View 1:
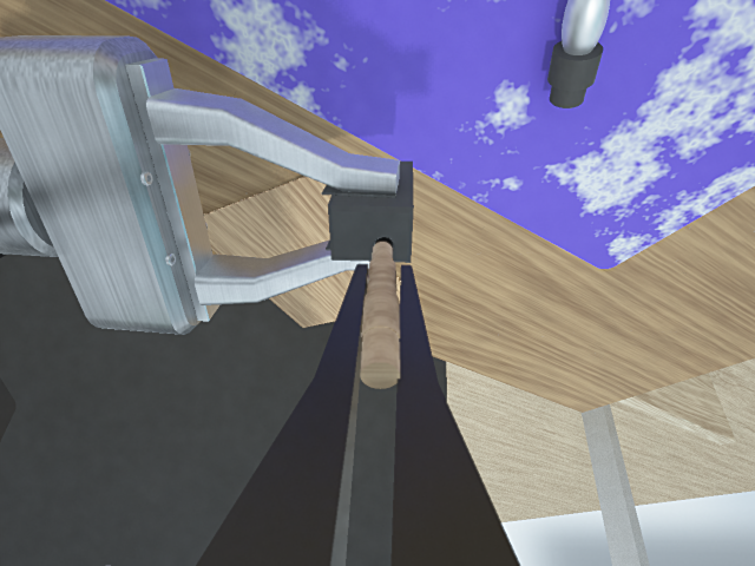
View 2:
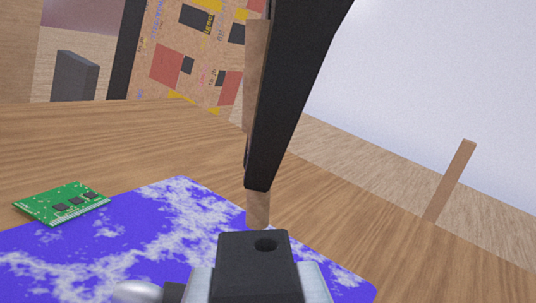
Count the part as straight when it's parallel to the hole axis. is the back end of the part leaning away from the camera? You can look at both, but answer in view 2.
yes

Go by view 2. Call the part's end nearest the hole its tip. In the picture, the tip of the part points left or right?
left

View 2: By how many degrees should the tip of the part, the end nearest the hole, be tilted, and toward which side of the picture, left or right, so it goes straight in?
4.0° to the right

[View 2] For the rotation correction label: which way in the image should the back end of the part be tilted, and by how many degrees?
Left, 4.0°

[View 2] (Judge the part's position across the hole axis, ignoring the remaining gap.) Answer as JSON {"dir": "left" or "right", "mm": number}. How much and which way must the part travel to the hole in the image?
{"dir": "right", "mm": 2.4}
